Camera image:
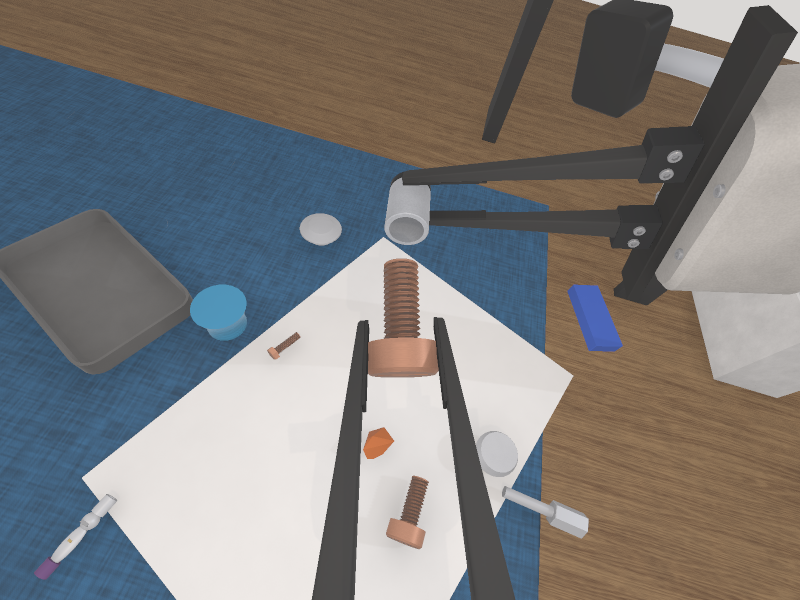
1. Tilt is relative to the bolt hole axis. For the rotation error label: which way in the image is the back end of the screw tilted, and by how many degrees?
Right, 6°

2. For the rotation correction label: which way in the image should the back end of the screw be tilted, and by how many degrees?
Left, 6°

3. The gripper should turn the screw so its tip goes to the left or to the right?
So the tip goes to the right.

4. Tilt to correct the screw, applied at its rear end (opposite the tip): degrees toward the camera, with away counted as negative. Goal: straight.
18°

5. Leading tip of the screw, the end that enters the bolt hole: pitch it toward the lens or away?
Away

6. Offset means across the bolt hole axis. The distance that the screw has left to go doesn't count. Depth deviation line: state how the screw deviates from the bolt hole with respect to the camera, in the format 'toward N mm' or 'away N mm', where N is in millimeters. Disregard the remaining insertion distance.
away 3.5 mm

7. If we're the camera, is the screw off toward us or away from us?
away from us

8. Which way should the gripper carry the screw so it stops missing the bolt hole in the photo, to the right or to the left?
It should carry it to the right.

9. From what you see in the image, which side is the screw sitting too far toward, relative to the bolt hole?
The left
